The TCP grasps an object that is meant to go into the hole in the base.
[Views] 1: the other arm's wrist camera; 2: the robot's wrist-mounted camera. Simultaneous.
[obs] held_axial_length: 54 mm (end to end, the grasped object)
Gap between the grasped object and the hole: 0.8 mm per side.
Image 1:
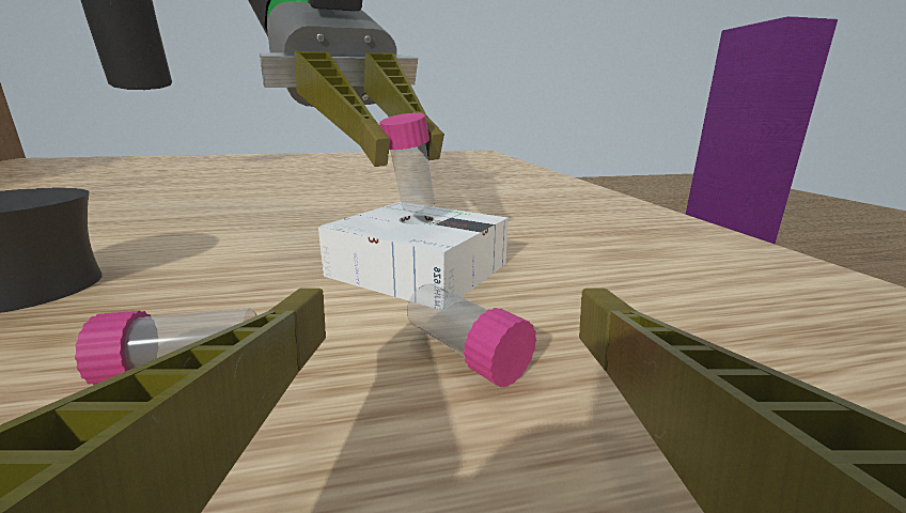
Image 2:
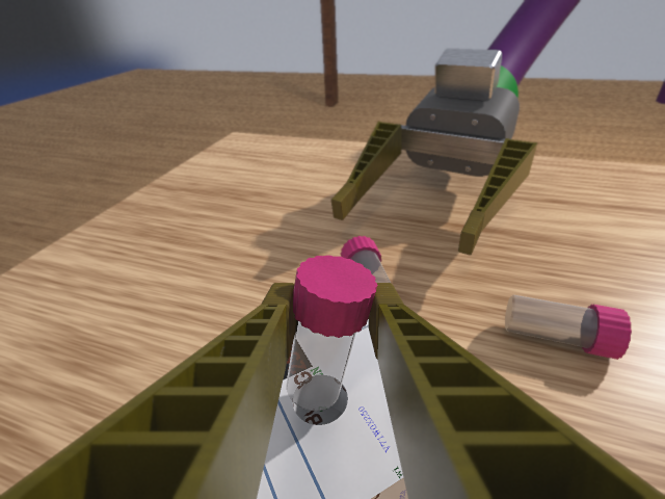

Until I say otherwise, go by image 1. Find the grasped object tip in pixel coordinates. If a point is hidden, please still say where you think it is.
[418, 205]

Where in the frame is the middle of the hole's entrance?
[416, 219]

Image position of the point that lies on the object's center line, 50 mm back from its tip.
[403, 125]

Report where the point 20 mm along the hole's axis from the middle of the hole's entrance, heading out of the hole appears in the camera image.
[416, 188]

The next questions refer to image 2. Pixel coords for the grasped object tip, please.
[312, 388]

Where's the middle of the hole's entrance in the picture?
[320, 398]

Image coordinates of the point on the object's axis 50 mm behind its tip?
[335, 286]

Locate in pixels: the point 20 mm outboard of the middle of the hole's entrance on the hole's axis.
[316, 367]

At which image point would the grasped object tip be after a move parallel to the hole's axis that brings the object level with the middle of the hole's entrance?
[314, 401]

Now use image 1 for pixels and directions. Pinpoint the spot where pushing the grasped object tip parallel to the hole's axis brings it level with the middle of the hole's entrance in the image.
[419, 218]

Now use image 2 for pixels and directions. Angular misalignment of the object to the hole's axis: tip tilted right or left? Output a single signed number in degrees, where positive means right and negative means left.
-13

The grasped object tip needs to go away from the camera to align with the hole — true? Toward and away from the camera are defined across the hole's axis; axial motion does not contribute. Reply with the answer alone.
Yes

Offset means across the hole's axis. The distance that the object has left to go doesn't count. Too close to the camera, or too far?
Too close.

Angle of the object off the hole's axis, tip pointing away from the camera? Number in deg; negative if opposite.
-4

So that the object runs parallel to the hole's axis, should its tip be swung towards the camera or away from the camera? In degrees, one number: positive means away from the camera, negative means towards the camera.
4
